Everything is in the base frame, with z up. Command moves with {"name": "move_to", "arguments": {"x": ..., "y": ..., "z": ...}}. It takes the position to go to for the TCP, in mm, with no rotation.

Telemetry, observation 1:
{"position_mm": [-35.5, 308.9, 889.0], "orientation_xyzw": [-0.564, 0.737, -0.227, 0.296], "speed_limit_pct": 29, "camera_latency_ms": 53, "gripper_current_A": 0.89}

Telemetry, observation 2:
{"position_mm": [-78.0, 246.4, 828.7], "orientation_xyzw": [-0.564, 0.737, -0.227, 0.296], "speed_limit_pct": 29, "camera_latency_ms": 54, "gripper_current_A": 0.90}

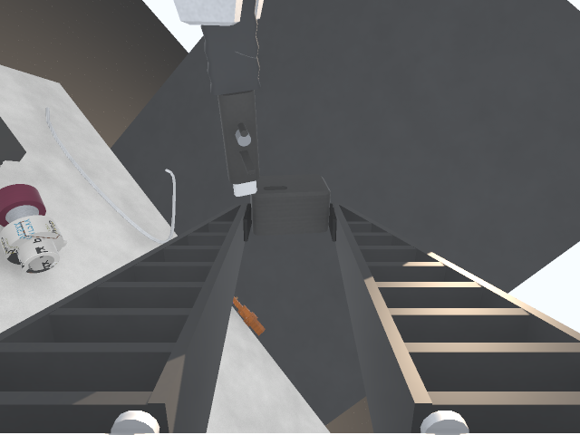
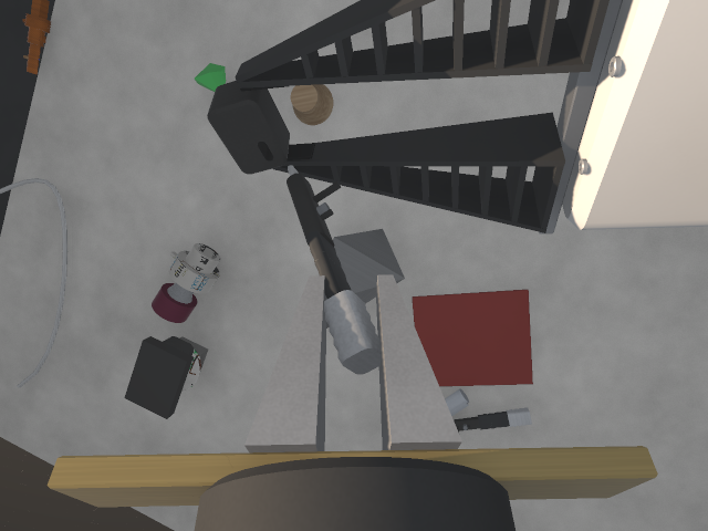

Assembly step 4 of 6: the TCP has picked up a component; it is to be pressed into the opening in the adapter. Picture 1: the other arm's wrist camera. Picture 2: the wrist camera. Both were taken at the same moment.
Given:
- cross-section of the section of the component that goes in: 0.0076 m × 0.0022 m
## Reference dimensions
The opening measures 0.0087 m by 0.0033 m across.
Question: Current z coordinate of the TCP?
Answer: 828.7 mm
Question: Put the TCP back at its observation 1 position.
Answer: {"name": "move_to", "arguments": {"x": -35.5, "y": 308.9, "z": 889.0}}
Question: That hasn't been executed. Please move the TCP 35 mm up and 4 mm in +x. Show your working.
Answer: Now at [-78.0, 246.4, 828.7]
Move by [4.0, 0.0, 35.0]
x: -78.0 + 4.0 = -74.0
y: 246.4 + 0.0 = 246.4
z: 828.7 + 35.0 = 863.7
Final answer: {"name": "move_to", "arguments": {"x": -74.0, "y": 246.4, "z": 863.7}}
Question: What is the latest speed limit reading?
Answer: 29%
